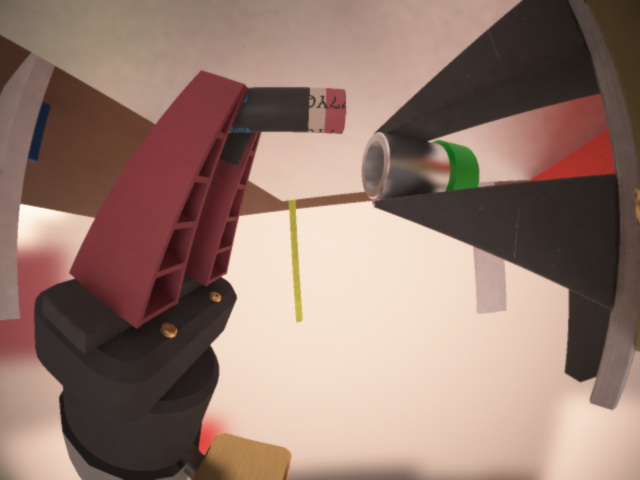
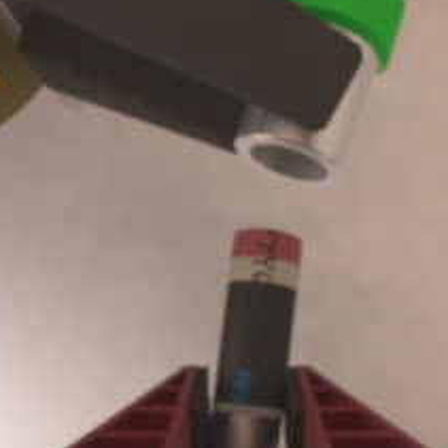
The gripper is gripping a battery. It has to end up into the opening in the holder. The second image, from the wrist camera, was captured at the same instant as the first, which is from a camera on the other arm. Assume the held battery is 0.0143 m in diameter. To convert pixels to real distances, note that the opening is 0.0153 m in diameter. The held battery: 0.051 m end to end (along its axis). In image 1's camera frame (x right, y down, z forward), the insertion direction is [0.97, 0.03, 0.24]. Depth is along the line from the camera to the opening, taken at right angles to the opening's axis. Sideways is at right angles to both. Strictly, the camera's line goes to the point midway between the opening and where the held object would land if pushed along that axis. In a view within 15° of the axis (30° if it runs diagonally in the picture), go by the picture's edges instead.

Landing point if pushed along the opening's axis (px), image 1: (375, 116)
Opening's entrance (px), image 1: (373, 165)

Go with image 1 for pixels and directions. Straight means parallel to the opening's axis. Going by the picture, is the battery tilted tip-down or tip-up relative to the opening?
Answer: tip-up

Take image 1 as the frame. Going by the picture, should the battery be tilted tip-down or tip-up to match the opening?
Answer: tip-down
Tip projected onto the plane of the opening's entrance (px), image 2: (284, 189)
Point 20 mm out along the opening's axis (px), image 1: (310, 158)

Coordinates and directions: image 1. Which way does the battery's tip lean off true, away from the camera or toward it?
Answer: Toward

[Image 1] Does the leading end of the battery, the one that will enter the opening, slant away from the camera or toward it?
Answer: toward
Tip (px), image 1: (343, 111)

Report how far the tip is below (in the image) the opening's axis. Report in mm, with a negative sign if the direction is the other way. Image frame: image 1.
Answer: -15

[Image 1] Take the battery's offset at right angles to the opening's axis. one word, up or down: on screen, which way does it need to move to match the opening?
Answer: down
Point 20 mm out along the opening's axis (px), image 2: (255, 265)
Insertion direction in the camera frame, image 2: [0.31, -0.95, 0.08]
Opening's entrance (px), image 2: (288, 163)
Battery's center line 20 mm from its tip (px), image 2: (256, 333)
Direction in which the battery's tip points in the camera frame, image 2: [0.12, -0.99, 0.11]
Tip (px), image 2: (268, 237)
